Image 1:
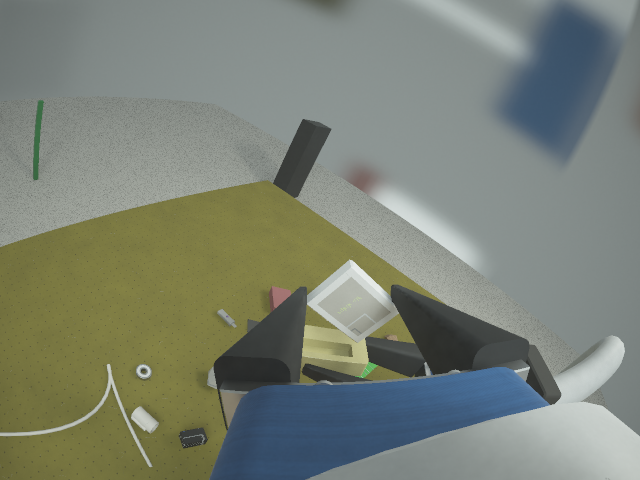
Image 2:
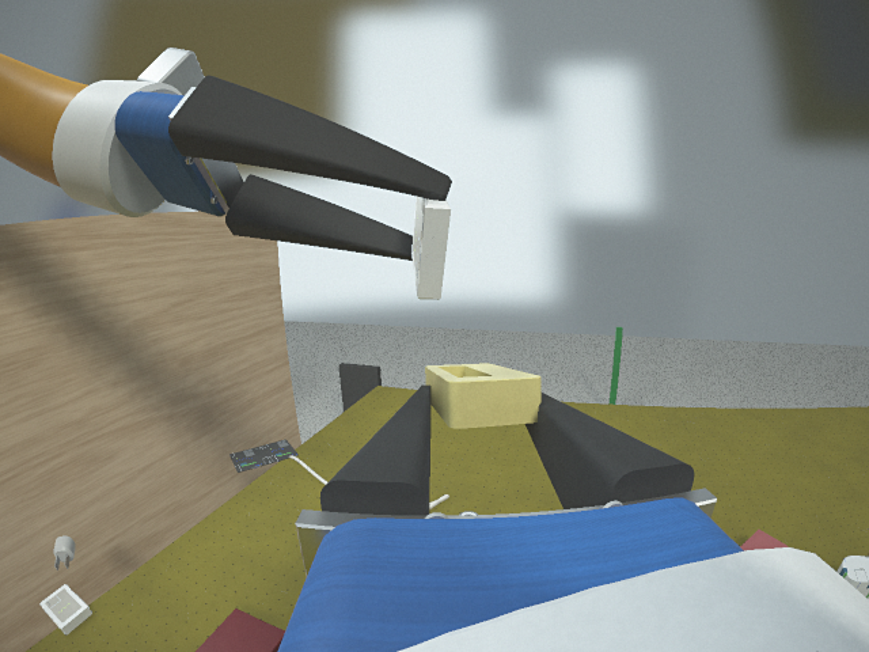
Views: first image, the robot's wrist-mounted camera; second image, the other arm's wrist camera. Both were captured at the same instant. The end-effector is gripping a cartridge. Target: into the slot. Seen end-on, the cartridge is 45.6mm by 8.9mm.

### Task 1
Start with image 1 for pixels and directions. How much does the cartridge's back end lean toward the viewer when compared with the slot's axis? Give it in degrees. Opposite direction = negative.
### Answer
-11

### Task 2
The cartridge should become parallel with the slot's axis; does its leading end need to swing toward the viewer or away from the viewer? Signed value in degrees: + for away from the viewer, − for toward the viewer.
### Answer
11

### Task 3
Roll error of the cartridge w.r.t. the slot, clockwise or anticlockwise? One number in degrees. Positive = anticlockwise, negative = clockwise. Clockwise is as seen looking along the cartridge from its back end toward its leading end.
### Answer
-1

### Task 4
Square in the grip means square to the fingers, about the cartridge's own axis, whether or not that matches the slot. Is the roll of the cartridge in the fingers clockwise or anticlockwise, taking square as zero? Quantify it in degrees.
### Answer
0°

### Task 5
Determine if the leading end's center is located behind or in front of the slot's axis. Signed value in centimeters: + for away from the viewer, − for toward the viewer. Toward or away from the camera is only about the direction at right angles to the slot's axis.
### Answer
-1.48

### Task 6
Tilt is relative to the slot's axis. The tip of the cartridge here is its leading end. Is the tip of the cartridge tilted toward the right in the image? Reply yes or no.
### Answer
no

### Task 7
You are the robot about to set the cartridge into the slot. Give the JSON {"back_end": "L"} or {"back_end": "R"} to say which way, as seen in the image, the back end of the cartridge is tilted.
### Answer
{"back_end": "R"}
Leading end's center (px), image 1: [332, 321]
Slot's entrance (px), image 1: [320, 346]
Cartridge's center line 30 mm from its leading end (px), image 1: [368, 292]
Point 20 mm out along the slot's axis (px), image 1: [326, 328]
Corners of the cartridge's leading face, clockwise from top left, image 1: [307, 298], [354, 335], [355, 341], [306, 304]
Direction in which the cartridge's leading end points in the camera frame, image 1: [-0.71, 0.64, 0.28]
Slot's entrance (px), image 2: [461, 370]
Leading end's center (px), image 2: [424, 275]
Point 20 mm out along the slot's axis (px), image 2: [460, 323]
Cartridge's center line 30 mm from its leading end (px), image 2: [430, 207]
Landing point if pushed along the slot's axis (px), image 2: [426, 371]
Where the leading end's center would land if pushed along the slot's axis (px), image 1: [318, 361]
